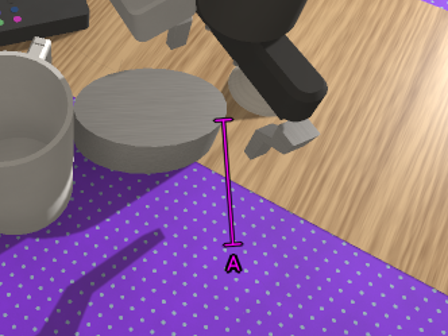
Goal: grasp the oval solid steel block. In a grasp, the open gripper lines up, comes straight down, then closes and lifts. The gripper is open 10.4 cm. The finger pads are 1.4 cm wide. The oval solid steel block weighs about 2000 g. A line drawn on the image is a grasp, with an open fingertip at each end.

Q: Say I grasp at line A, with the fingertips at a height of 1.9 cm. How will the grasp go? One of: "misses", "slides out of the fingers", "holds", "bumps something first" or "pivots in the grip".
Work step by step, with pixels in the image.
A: Open fingertips: (232, 244) and (223, 120)
Way in: a finger hits the oval solid steel block at (220, 94).
Answer: bumps something first
